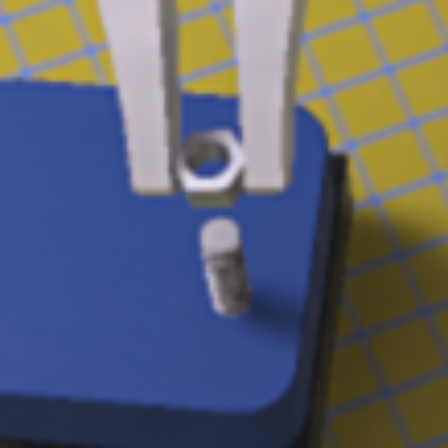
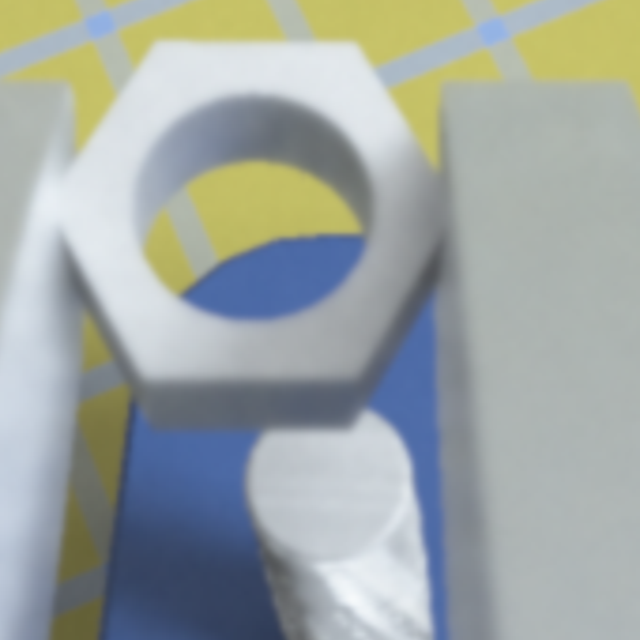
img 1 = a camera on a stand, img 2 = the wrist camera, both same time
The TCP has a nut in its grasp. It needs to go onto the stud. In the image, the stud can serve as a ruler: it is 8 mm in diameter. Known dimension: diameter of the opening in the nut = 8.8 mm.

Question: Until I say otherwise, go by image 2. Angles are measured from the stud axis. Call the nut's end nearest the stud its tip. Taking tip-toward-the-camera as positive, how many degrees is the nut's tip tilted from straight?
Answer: -5 degrees
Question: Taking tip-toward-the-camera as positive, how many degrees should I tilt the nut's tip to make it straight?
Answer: 5 degrees
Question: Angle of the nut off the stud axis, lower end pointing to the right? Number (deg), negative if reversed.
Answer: -4
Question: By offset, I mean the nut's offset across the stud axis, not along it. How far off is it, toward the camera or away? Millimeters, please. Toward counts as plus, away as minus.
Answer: -0.6 mm
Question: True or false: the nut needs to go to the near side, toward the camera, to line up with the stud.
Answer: True
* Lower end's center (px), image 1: (214, 179)
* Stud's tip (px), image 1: (220, 235)
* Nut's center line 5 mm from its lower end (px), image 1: (210, 165)
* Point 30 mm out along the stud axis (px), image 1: (205, 160)
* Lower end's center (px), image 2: (255, 268)
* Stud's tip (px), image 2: (327, 478)
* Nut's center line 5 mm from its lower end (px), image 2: (253, 222)
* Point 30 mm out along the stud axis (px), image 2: (266, 201)
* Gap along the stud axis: 23.2 mm
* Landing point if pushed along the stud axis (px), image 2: (303, 470)
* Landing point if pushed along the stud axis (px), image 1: (225, 237)
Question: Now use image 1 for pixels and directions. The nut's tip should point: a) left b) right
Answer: a
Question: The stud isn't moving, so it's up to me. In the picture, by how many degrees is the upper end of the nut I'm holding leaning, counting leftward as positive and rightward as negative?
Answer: 4°
